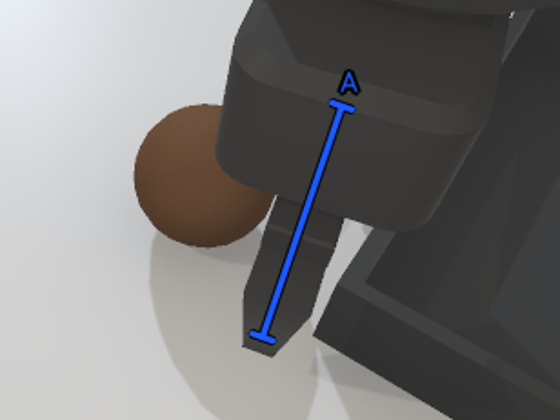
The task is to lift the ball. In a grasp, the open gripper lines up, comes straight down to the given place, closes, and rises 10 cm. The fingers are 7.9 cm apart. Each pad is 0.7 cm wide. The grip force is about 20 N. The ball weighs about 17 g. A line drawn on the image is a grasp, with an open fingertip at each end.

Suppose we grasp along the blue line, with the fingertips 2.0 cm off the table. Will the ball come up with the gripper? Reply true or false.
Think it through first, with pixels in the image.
Open fingertips: [262, 337] and [341, 106]
Way in: clear.
Between the pads: nothing. They close 0.5 cm to the side of it.
Answer: false
